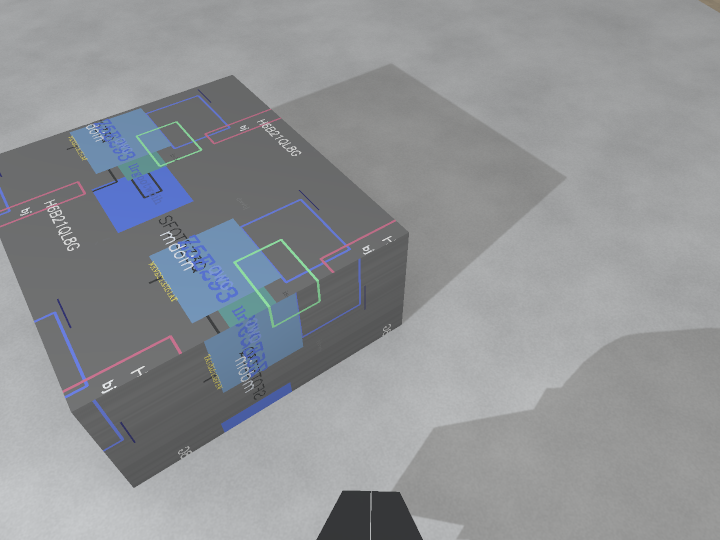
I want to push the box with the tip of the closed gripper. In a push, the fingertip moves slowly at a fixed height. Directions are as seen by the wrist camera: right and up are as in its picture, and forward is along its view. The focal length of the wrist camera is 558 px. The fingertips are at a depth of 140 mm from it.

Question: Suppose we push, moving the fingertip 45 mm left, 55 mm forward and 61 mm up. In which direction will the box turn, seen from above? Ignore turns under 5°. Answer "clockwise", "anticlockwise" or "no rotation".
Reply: anticlockwise

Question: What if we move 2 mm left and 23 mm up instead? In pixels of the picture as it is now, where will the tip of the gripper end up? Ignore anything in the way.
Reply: [361, 419]

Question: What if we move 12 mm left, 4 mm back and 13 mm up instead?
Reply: [322, 466]

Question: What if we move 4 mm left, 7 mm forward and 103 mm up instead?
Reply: [354, 108]

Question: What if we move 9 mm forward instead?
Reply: [370, 496]
